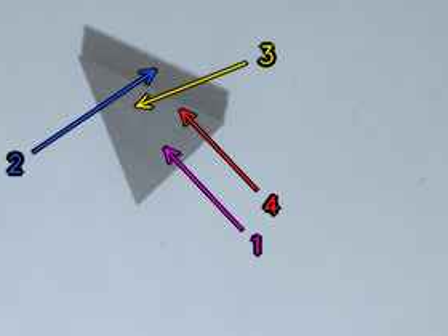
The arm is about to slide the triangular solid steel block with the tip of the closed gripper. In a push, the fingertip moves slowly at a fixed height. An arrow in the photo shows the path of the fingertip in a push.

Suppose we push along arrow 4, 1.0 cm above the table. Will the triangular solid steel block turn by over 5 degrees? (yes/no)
yes
